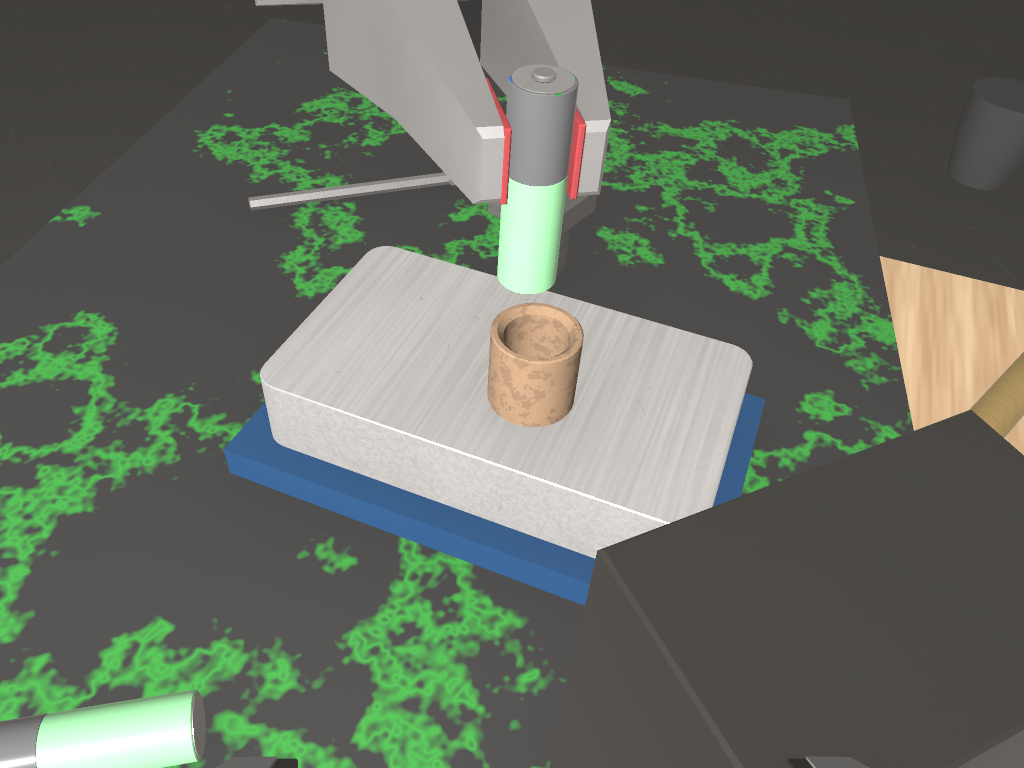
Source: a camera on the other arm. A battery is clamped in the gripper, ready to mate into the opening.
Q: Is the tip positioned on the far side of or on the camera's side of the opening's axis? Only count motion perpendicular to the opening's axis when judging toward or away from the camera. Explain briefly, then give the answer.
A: Tip at [526, 277], opening at [537, 331]
Gap along the axis ≈ 7.3 mm
Pushed straight in, it lands at [524, 300]
Its miss has a component of 29.1 px away from the camera
Scale that way ≈ 2.6 px/mm
Offset = 29.1 / 2.6 = 11.2 mm
So: Far side
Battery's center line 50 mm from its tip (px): [543, 78]
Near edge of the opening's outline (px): [535, 353]
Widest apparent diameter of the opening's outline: 67 px
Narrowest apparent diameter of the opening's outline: 43 px
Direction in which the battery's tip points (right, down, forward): [-0.06, 0.71, 0.70]
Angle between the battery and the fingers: 90°
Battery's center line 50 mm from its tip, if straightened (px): [543, 78]
